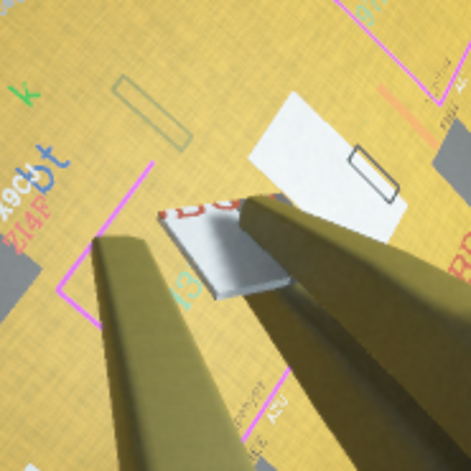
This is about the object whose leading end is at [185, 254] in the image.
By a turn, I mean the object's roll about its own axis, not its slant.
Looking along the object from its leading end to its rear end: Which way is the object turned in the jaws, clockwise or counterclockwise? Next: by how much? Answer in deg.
clockwise, 8°
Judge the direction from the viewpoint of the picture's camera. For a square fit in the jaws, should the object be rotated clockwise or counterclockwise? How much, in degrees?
counterclockwise, 8°
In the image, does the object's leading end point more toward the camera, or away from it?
toward
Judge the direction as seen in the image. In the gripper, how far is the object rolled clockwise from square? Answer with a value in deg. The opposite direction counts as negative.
8
